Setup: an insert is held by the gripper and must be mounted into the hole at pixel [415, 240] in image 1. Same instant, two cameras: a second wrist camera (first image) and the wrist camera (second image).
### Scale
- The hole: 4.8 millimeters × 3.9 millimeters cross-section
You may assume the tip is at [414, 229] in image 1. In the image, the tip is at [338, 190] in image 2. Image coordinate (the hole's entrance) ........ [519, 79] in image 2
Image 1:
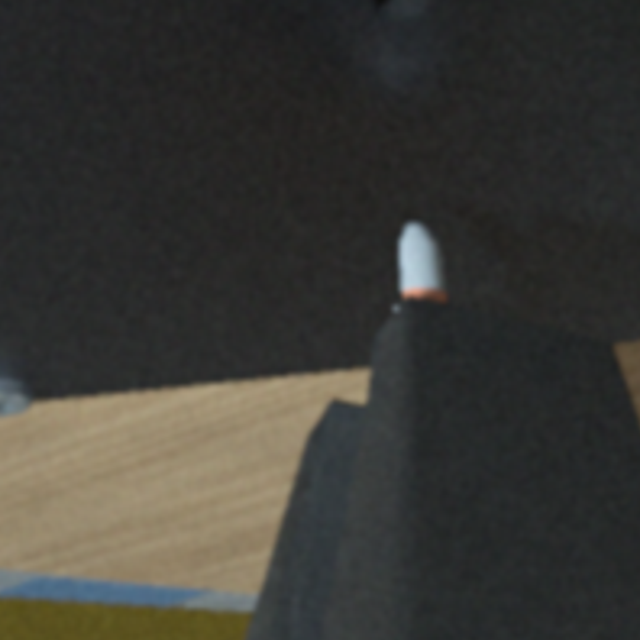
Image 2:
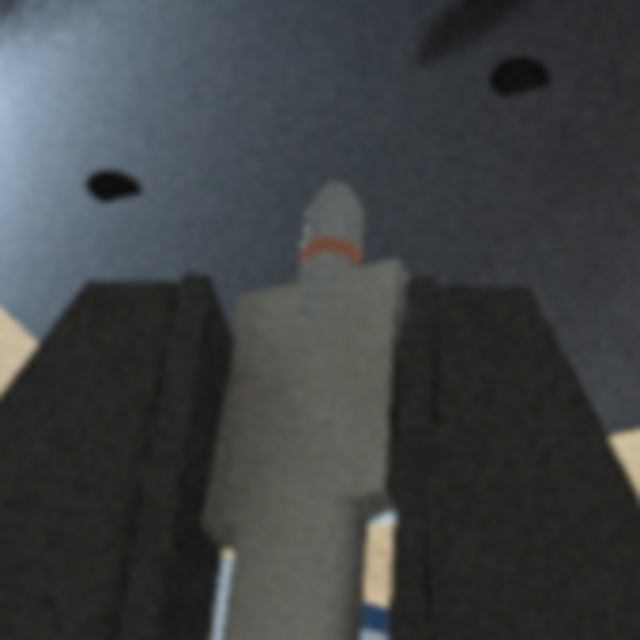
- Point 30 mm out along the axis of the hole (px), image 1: [439, 549]

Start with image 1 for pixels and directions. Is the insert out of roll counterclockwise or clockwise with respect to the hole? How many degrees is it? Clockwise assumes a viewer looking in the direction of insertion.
0 degrees

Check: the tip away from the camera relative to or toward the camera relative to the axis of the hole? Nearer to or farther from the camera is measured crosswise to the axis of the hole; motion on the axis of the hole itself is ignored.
Toward

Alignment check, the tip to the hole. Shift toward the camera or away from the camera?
Away
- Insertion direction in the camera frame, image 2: [-0.01, -0.70, 0.71]
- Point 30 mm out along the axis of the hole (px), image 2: [533, 419]
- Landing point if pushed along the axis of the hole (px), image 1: [408, 160]
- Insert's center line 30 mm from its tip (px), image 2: [298, 570]
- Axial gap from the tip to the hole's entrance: 7 mm
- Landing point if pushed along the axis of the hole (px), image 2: [345, 126]
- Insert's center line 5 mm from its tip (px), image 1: [418, 283]

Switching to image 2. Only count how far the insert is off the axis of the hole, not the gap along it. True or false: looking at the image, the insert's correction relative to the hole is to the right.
True

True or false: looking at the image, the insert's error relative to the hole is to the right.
False
